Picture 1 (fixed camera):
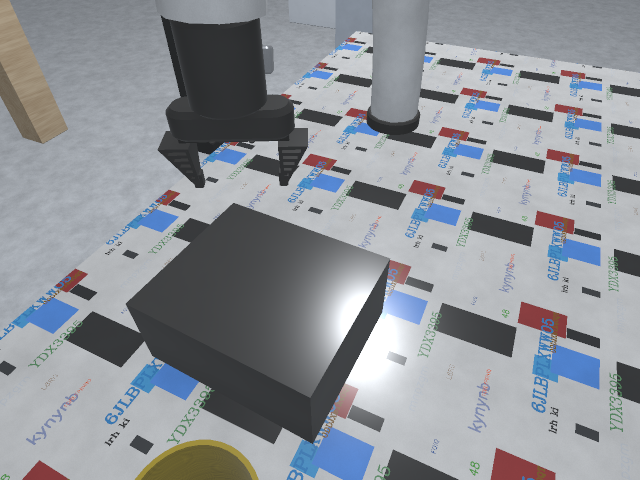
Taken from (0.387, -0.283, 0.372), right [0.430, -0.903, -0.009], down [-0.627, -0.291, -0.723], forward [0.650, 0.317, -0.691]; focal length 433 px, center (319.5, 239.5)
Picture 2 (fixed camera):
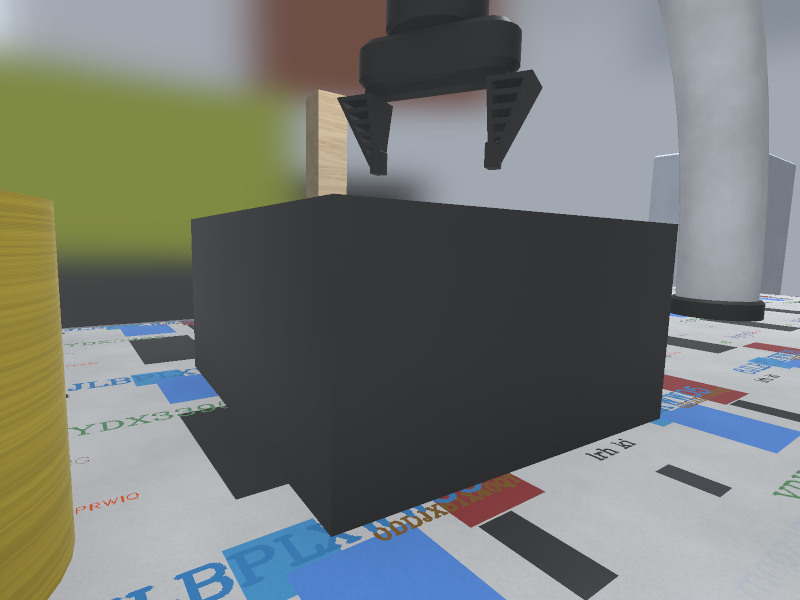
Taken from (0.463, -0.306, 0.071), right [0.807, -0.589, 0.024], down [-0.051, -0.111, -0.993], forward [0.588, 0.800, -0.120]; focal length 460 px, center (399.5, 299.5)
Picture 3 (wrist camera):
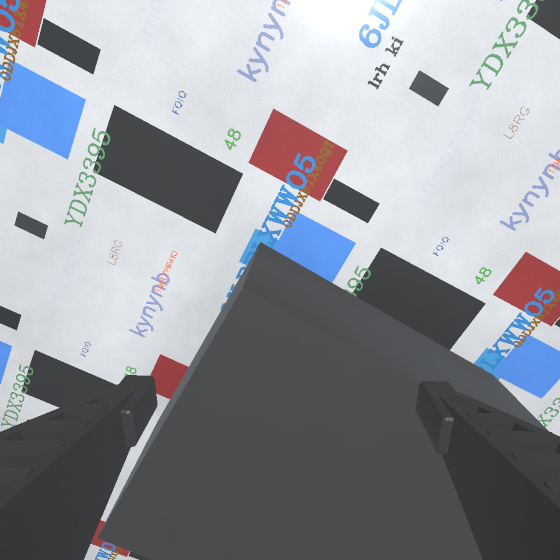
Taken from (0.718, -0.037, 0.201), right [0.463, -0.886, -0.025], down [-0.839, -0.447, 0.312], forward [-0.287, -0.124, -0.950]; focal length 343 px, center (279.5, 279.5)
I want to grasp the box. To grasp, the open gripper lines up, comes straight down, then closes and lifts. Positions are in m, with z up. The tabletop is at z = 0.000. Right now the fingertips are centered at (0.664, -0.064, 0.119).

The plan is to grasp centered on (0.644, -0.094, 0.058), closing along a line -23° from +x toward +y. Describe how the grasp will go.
A finger hits the box on the way in.
